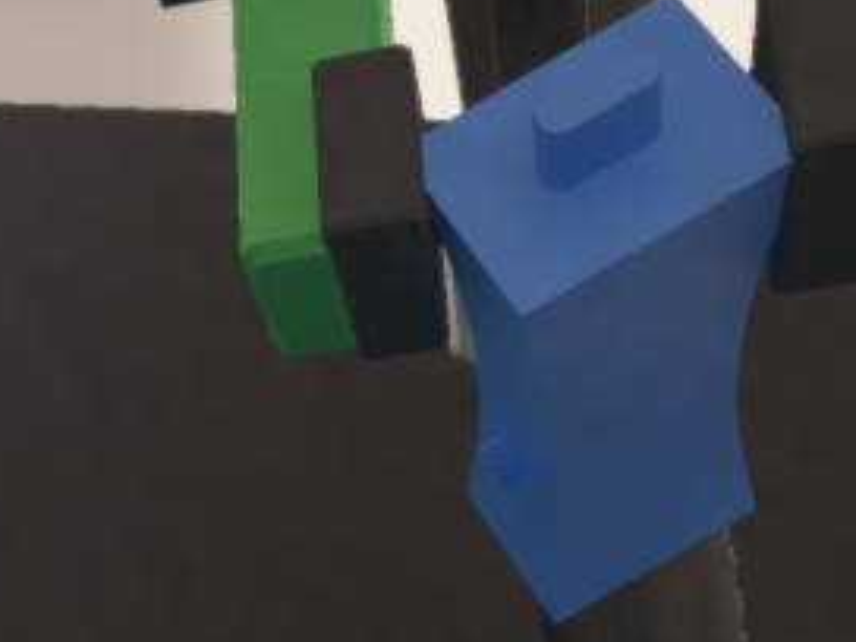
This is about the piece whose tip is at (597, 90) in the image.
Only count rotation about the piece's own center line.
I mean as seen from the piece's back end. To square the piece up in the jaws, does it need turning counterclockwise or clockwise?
counterclockwise
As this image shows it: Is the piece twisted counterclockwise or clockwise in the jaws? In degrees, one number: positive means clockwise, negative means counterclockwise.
-25.2
